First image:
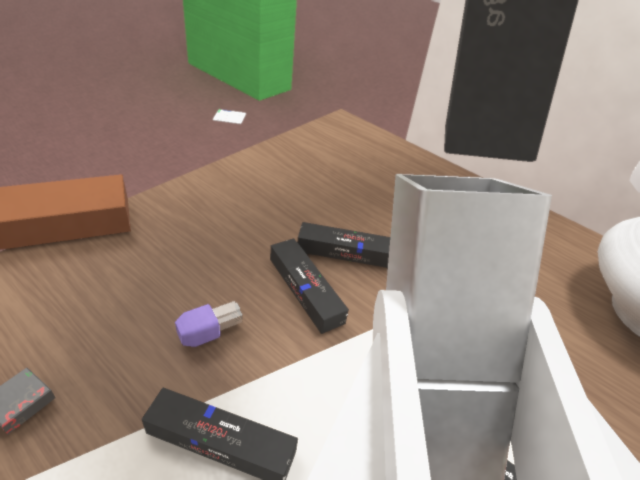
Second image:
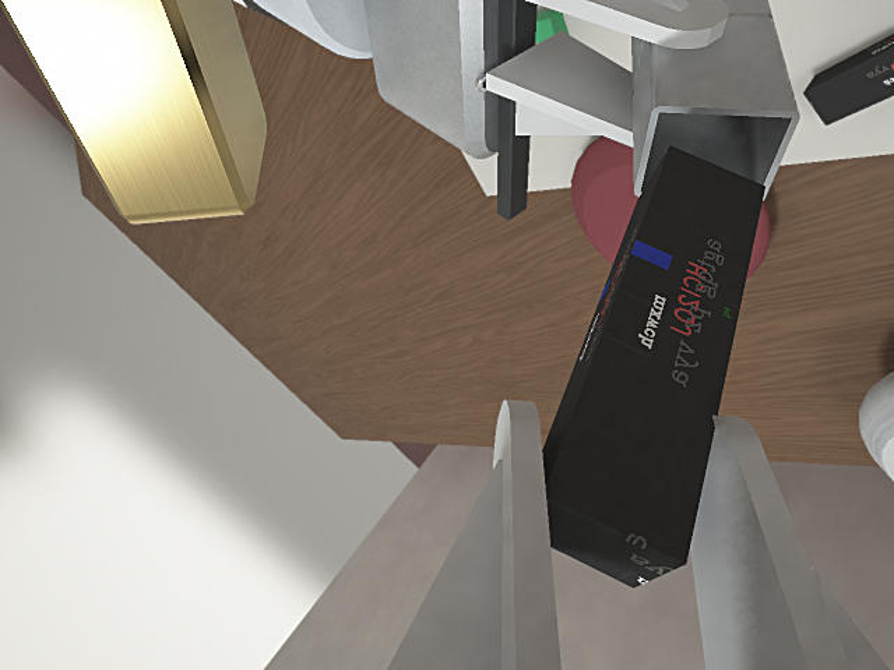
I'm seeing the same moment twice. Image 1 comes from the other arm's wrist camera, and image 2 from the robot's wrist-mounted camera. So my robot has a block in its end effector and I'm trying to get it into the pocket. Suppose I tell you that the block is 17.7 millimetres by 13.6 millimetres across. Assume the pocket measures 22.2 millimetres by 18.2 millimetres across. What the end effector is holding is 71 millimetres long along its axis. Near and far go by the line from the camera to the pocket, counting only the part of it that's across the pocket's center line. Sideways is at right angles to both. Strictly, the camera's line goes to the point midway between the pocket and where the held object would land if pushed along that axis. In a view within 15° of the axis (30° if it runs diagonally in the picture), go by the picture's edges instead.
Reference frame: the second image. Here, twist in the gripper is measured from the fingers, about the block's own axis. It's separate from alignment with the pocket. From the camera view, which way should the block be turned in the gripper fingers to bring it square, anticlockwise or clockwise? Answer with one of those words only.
anticlockwise
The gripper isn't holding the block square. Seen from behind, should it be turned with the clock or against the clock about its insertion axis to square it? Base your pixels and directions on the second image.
It should be turned against the clock.
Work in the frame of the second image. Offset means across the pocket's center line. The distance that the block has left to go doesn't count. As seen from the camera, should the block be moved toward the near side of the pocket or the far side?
near
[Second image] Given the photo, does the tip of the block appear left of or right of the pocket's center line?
Left
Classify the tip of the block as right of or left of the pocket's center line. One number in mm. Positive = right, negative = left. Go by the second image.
-2.7
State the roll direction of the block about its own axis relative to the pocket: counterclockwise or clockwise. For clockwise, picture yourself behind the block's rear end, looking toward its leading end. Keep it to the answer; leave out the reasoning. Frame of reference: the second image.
Clockwise
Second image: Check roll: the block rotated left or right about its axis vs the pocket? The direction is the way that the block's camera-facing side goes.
Right
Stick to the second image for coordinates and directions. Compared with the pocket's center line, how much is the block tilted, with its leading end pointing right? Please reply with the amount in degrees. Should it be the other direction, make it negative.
13
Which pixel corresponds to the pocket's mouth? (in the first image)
(463, 183)
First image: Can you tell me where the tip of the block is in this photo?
(484, 143)
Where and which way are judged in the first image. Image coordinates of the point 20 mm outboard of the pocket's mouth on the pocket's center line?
(477, 64)
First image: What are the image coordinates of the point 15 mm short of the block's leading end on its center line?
(504, 48)
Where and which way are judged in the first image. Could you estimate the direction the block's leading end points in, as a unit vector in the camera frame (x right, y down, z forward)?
[-0.03, 0.88, 0.47]
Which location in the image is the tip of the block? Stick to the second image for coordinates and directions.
(698, 191)
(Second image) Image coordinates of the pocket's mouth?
(710, 157)
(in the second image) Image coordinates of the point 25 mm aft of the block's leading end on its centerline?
(669, 287)
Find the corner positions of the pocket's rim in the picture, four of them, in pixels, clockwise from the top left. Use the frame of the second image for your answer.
(659, 112), (792, 118), (757, 199), (640, 192)
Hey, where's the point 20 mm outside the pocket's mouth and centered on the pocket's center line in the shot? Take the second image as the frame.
(720, 232)
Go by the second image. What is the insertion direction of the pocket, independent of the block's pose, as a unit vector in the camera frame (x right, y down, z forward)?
[0.16, -0.79, 0.59]
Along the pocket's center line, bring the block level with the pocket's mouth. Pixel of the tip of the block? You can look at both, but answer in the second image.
(695, 166)
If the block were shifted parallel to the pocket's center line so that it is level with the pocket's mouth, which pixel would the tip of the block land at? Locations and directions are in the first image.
(479, 185)
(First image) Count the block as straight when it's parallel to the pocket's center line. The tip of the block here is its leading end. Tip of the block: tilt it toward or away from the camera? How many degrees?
Toward, 14°
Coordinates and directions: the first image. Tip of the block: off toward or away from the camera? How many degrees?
Away, 14°
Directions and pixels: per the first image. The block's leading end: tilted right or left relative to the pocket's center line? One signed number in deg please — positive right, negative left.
-4
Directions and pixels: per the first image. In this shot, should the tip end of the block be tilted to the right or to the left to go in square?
It should be tilted to the right.
